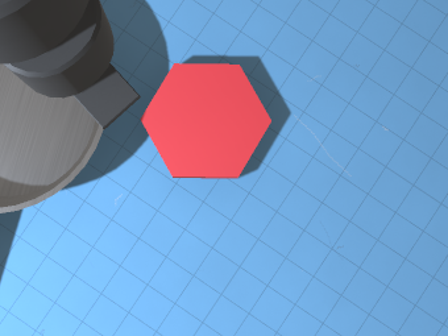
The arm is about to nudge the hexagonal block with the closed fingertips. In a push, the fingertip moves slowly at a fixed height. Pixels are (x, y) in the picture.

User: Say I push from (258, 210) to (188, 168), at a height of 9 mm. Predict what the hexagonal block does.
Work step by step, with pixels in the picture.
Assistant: In the picture, it goes mostly left.
The center of mass is at (205, 121).
The push's line passes below the center of mass.
Pushing left, below the center of mass, turns it clockwise.
Answer: It slides, and turns clockwise by about 20° (seen from above).
